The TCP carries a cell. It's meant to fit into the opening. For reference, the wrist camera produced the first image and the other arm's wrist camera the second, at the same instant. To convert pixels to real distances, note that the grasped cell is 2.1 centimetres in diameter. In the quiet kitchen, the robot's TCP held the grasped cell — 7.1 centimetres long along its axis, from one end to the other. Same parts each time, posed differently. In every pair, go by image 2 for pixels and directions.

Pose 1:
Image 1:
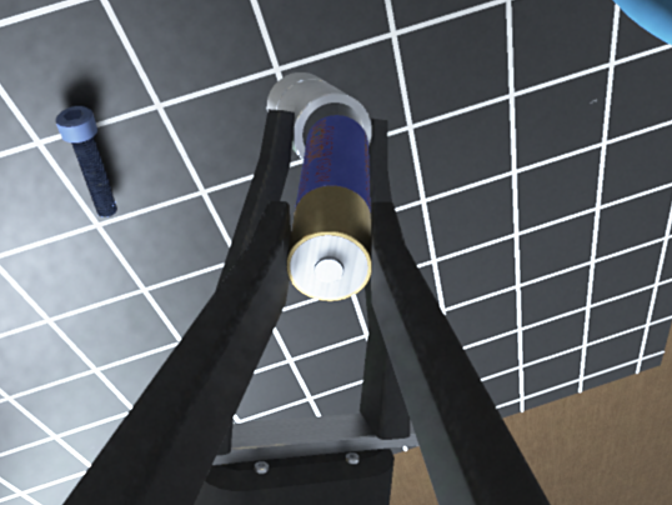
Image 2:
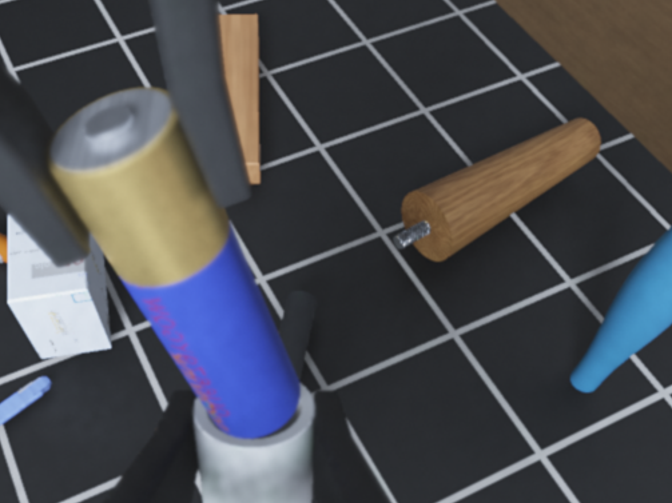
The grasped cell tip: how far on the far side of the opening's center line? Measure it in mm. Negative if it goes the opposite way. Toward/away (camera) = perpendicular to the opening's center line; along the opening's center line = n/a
-2.3
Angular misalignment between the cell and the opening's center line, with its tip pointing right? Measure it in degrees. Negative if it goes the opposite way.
16.3
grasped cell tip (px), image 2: (255, 399)

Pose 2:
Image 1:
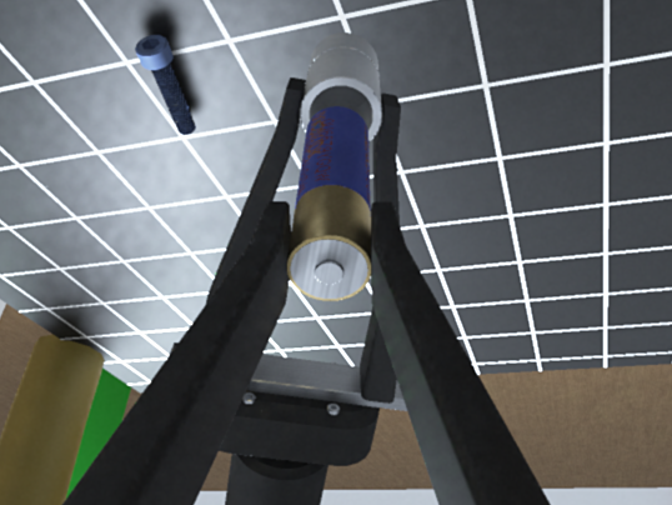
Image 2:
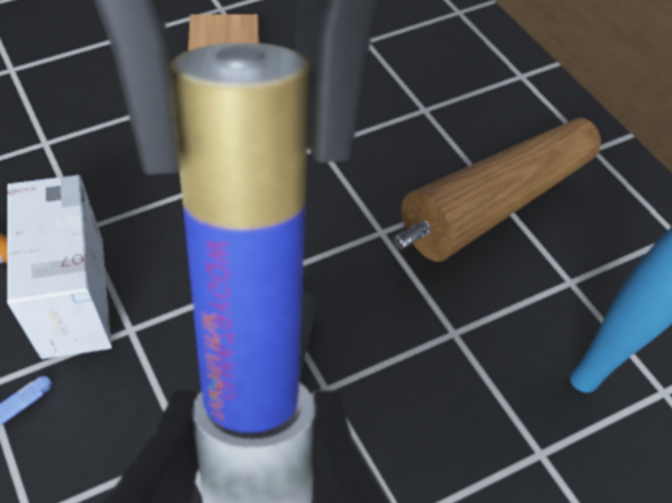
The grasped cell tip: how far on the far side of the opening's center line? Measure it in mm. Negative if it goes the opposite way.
-4.2
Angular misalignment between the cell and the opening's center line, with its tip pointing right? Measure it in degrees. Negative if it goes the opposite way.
-0.4
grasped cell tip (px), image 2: (250, 398)

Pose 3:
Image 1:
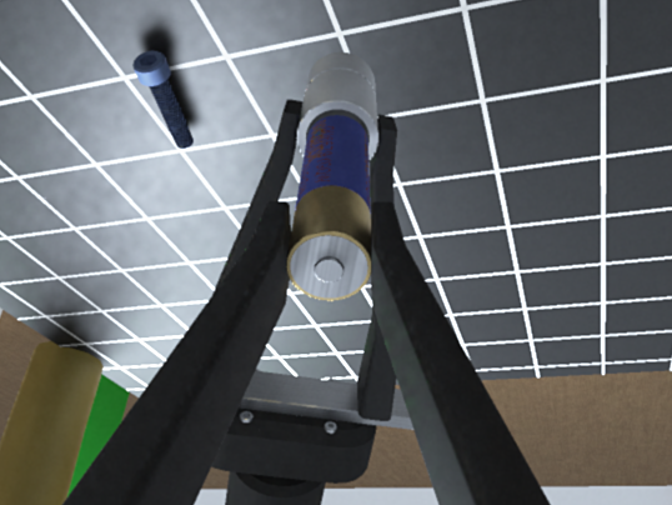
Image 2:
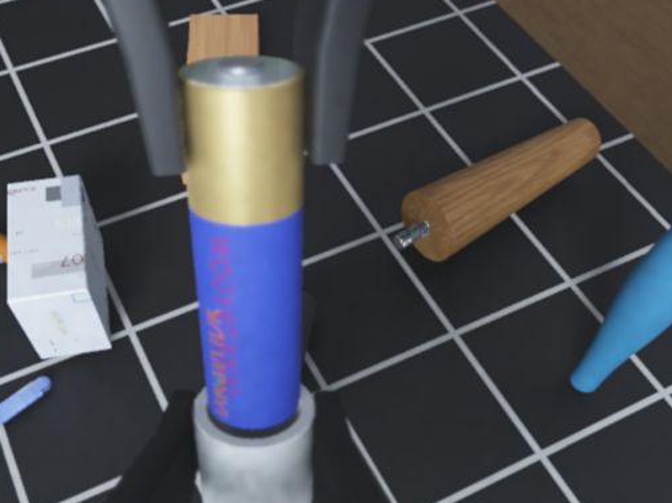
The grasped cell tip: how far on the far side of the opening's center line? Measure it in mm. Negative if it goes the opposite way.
-0.4
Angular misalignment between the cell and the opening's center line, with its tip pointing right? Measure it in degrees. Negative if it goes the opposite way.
0.1
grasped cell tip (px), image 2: (254, 398)

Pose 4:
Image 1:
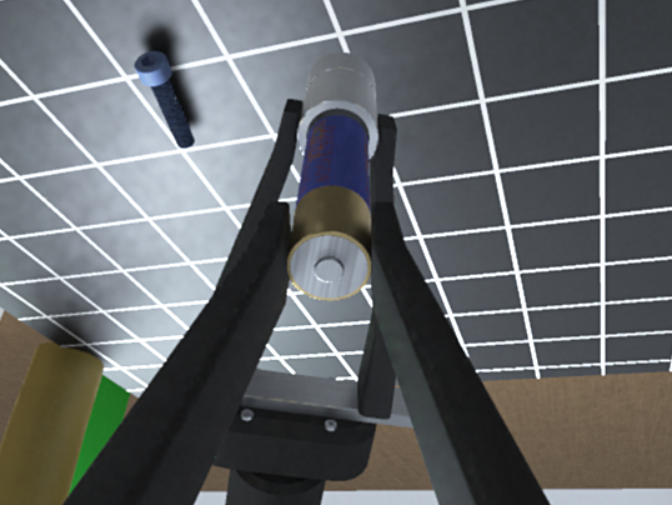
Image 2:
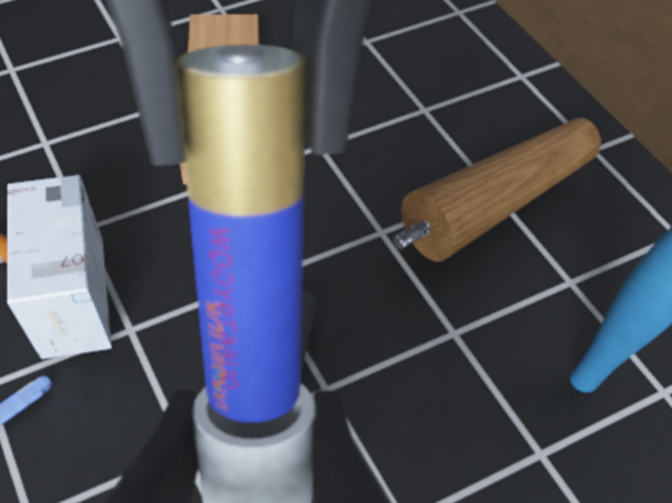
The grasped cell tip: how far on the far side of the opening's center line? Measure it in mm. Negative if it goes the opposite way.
0.0
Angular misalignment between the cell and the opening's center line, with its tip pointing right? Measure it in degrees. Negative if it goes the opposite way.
0.0
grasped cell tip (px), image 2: (253, 391)
